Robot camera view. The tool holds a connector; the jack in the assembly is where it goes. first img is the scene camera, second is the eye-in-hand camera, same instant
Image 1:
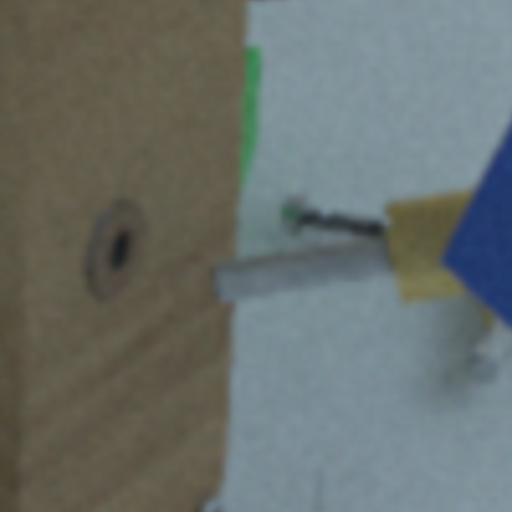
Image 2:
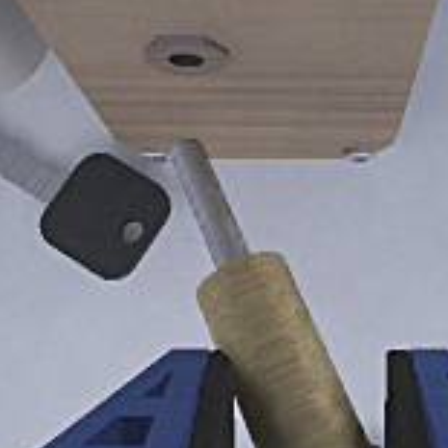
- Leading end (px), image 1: (213, 283)
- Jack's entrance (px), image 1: (119, 250)
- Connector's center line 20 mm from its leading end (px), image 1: (415, 250)
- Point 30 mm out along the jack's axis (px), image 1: (393, 324)
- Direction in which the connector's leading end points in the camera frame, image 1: [-0.98, 0.17, 0.10]
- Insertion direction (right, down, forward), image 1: [-0.89, -0.21, 0.40]
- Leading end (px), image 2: (184, 146)
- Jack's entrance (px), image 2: (186, 59)
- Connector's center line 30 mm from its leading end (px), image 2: (285, 383)
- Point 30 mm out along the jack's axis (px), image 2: (172, 318)
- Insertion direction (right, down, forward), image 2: [0.00, -0.94, 0.34]
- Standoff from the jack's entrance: 10 mm
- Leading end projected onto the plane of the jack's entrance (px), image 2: (189, 62)
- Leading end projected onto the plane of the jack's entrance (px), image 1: (120, 258)
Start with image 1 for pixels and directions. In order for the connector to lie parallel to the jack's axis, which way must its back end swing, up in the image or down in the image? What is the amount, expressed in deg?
Down, 24°
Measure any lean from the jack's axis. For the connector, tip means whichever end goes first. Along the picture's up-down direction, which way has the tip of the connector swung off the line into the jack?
Downward
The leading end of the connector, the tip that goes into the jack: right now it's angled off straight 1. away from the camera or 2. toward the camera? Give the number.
2
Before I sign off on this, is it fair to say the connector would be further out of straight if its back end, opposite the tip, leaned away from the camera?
Yes
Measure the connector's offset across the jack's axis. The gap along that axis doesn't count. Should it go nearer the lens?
Yes
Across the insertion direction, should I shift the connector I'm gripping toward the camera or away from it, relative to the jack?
I should shift it toward the camera.
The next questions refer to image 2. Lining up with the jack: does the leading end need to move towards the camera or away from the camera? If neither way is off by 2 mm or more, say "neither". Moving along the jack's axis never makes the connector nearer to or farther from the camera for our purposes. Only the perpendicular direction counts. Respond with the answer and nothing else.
neither
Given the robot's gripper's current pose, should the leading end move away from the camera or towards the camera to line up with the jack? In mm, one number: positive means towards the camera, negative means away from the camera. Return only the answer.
1
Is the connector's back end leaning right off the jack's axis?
Yes
